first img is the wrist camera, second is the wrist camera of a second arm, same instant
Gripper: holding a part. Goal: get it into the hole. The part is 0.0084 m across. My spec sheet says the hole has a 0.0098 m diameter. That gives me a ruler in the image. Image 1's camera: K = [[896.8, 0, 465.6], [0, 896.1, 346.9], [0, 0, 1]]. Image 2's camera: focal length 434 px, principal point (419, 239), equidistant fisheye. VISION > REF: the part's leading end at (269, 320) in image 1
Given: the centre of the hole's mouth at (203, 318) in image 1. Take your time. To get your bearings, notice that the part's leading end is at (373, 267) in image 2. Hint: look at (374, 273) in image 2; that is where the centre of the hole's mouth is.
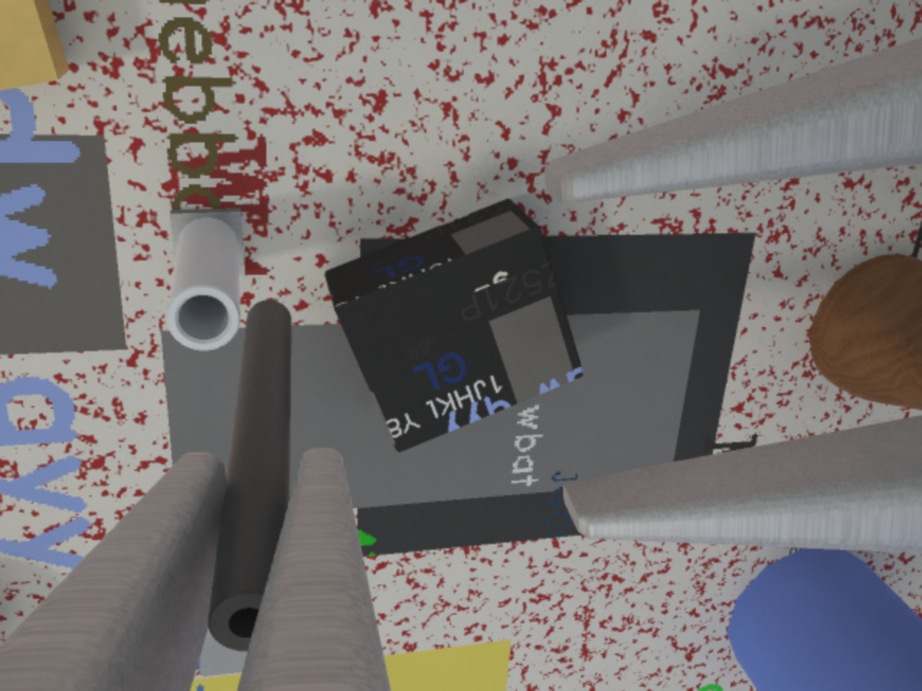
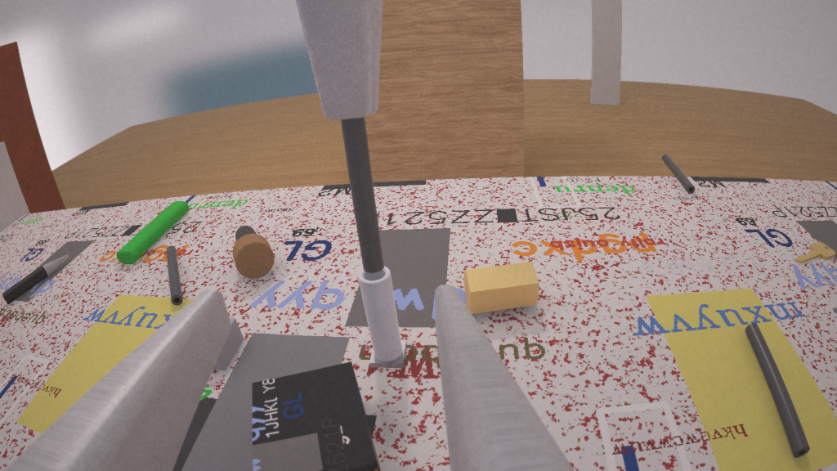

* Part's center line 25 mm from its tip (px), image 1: (265, 378)
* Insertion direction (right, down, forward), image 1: [-0.23, -0.41, 0.88]
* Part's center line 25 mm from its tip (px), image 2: (365, 209)
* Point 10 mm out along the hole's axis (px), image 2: (370, 254)
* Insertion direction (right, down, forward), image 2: [0.09, 0.86, 0.50]
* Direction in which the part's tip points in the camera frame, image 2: [0.08, 0.89, 0.44]
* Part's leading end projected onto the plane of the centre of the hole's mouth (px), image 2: (377, 290)
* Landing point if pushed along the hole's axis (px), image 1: (267, 298)

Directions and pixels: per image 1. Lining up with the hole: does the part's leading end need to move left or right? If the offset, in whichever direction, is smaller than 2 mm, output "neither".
Left

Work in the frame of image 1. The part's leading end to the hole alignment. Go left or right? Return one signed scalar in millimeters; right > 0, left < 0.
-12

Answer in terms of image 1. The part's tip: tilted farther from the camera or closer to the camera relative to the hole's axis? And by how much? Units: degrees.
0 degrees

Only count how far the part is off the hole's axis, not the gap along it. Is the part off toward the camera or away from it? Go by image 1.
toward

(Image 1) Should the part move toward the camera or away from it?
away

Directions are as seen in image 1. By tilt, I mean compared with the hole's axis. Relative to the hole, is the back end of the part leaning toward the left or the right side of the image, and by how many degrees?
Toward the left side, 4 degrees

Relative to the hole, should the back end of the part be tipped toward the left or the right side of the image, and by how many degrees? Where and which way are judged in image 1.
Toward the right side, 4 degrees
